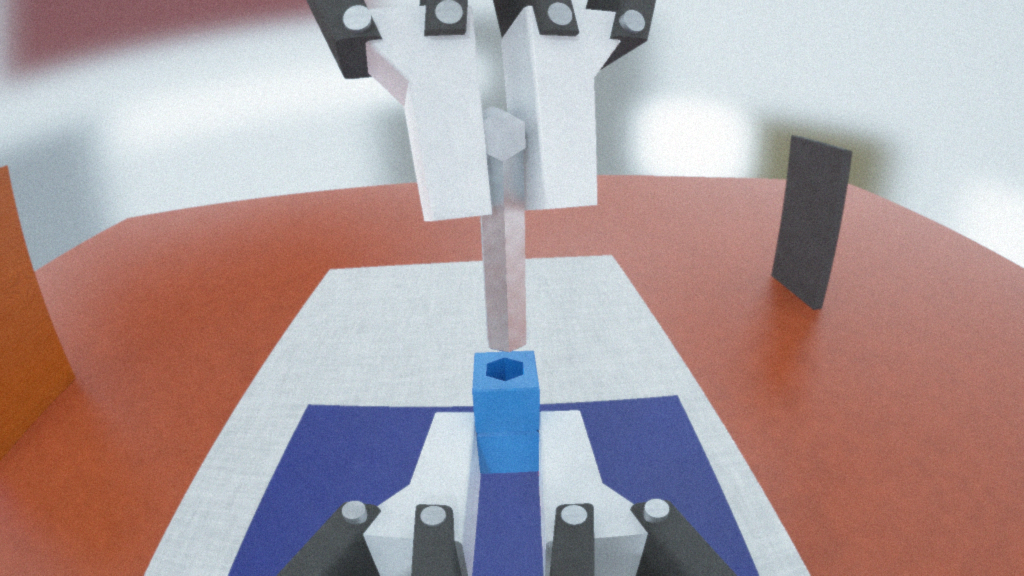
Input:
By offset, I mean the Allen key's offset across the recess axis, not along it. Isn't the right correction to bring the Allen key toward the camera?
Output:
No
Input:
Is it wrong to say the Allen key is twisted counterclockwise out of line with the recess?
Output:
No
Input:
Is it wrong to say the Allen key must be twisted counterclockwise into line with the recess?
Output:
Yes
